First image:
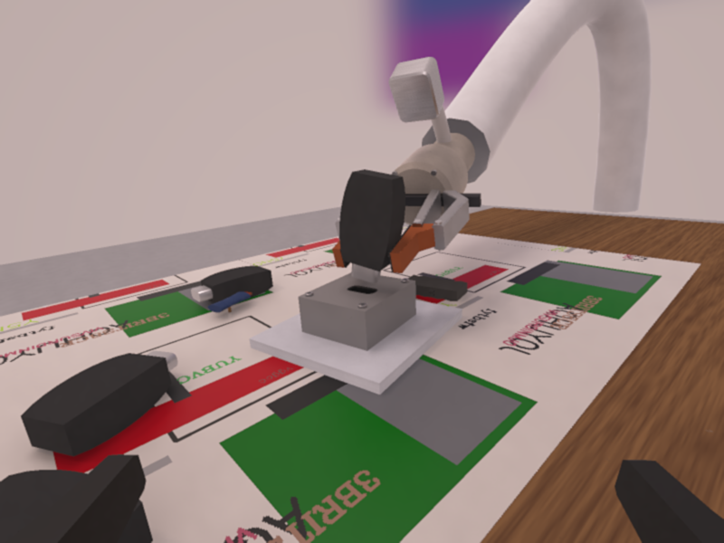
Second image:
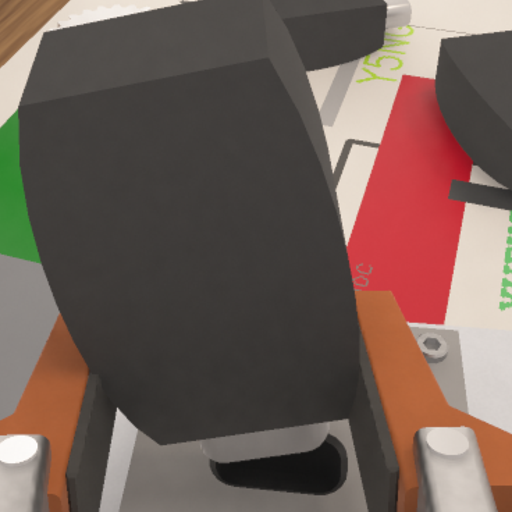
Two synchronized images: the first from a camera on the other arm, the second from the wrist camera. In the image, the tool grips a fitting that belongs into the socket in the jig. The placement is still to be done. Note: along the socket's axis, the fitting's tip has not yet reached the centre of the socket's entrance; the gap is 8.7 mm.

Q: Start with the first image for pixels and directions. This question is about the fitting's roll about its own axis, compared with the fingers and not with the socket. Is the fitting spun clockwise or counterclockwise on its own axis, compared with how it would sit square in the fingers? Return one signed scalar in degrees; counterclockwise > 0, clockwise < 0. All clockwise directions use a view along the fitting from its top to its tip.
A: 0
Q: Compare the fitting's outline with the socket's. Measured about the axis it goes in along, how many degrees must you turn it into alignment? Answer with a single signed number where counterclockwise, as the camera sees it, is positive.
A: -8 degrees
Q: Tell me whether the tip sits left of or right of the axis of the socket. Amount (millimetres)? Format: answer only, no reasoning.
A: right, 2.6 mm
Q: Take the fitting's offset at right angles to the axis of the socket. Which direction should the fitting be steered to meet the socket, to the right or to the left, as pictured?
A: It should be steered to the left.
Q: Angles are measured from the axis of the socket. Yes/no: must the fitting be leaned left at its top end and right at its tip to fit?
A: yes
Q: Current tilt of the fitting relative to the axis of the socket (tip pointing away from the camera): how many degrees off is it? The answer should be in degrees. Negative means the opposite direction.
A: 7
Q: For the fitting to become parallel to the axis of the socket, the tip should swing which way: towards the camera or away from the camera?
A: towards
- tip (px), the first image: [365, 277]
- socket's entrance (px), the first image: [362, 289]
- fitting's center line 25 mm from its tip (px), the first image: [369, 243]
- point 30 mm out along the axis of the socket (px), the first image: [359, 248]
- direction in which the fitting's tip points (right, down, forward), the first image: [-0.10, 0.91, 0.40]
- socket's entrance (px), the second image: [278, 458]
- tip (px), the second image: [264, 431]
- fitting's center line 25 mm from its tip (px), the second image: [232, 324]
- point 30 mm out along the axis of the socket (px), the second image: [282, 336]
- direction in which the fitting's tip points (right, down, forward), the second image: [0.22, 0.79, 0.57]
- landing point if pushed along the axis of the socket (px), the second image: [264, 463]
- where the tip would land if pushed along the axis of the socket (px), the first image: [365, 289]
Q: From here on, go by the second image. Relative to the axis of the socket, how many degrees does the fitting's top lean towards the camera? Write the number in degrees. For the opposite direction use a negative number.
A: 0
